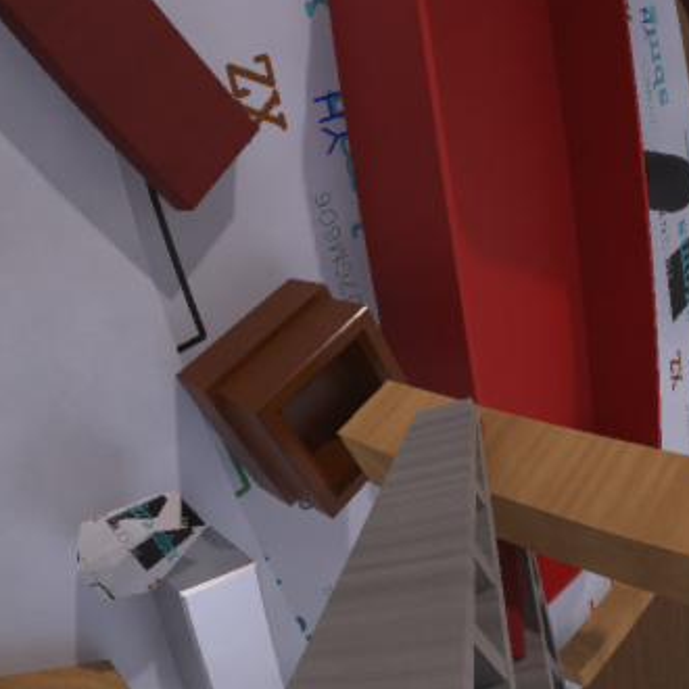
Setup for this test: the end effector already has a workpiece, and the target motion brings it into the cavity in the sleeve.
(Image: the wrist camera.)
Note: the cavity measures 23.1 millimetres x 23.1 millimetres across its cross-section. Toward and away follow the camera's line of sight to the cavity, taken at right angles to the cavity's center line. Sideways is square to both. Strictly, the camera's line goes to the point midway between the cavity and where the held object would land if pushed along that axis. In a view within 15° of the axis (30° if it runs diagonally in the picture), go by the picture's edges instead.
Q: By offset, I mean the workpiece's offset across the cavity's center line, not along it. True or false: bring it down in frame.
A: False

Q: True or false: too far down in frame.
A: True

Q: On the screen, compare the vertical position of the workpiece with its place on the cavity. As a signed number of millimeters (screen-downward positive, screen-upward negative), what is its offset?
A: +1.1 mm

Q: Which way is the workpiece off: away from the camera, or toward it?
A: away
